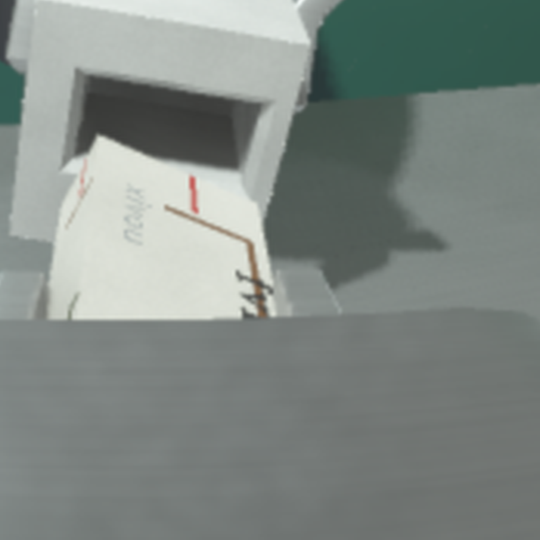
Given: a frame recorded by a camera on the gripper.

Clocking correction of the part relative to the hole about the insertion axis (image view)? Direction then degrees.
CCW 17 deg

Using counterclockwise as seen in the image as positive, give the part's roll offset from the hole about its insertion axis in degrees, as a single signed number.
-17

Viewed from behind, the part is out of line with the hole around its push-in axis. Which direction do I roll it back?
Counterclockwise

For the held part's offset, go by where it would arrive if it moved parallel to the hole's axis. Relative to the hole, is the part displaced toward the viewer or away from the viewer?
Away from the viewer

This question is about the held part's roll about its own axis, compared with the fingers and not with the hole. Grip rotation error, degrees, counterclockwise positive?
-27°

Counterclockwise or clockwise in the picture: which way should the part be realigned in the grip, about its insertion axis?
counterclockwise

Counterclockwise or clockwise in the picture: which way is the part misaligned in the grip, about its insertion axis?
clockwise

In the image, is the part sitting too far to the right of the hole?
No
